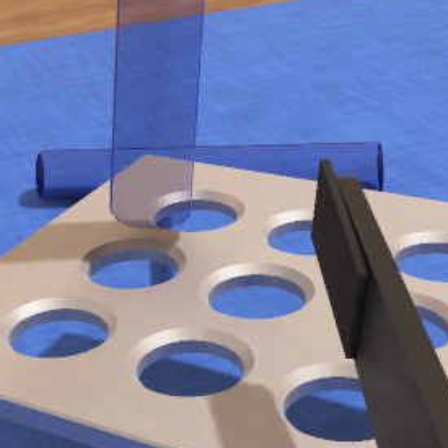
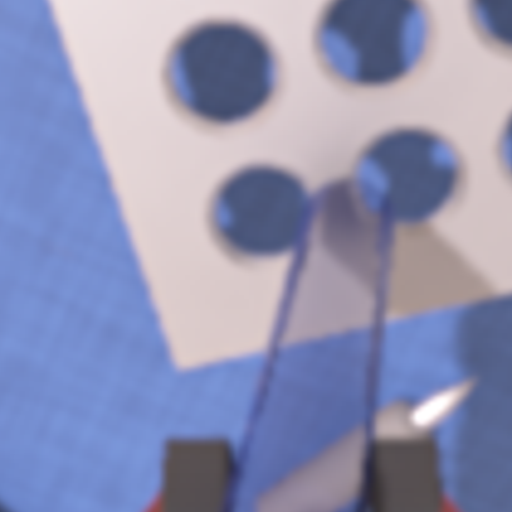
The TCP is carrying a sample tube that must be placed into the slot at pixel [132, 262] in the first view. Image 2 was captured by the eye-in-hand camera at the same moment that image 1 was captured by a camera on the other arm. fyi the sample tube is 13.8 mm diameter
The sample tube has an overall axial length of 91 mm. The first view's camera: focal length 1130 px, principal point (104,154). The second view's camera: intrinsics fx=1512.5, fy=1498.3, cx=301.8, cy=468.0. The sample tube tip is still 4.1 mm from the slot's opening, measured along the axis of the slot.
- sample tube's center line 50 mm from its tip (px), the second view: (322,361)
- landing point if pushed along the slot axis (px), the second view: (348,209)
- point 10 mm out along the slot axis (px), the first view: (128,207)
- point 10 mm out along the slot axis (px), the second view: (413,207)
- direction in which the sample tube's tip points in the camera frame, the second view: [0.09, -0.48, 0.87]
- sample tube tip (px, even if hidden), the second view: (349,220)

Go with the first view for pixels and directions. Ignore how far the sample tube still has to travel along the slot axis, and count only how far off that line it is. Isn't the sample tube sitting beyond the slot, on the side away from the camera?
Yes

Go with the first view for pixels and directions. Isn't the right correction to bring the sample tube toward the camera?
Yes
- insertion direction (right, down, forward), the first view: [0.07, 0.93, 0.37]
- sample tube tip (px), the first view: (149,214)
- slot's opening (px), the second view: (408,182)
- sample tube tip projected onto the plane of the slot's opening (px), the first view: (151,236)
